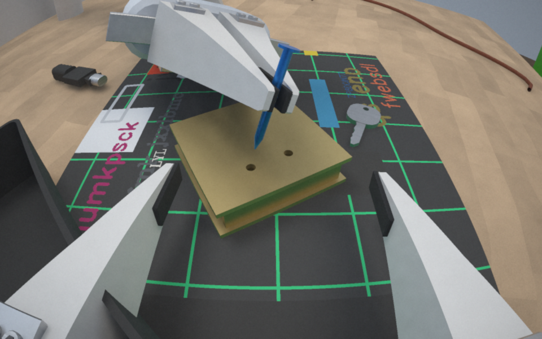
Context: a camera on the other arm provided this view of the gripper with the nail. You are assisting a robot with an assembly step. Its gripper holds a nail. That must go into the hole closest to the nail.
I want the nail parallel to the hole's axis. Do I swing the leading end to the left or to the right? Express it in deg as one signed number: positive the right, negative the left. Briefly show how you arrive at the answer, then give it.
Leading end at (255,149)
30 mm back along its center line: (279,76)
If it were straight, that would be at (253,80)
The difference has a component of 26.5 px to the right
At about 2.96 px/mm, that's 26.5 / 2.96 = 9.0 mm
Its top leans asin(9.0 / 30) = 17° that way, so its leading end points to the left
Answer: 17
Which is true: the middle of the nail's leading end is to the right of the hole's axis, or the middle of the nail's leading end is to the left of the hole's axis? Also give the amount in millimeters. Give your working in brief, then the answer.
Leading end at (255,149), hole at (250,167)
Gap along the axis ≈ 12.1 mm
Pushed straight in, it lands at (255,170)
Its miss has a component of 4.6 px to the right
Scale that way ≈ 2.38 px/mm
Offset = 4.6 / 2.38 = 1.9 mm
Answer: right, 1.9 mm
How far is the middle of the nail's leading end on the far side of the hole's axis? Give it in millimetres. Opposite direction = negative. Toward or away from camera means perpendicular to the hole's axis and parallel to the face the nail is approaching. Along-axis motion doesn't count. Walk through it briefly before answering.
Leading end at (255,149), hole at (250,167)
Gap along the axis ≈ 12.1 mm
Pushed straight in, it lands at (255,170)
Its miss has a component of 3.7 px nearer to the camera
Scale that way ≈ 1.69 px/mm
Offset = 3.7 / 1.69 = 2.2 mm
Answer: -2.2
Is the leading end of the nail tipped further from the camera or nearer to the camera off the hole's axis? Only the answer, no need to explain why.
nearer
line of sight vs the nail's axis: 63 deg
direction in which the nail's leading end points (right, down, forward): [-0.30, 0.81, 0.50]
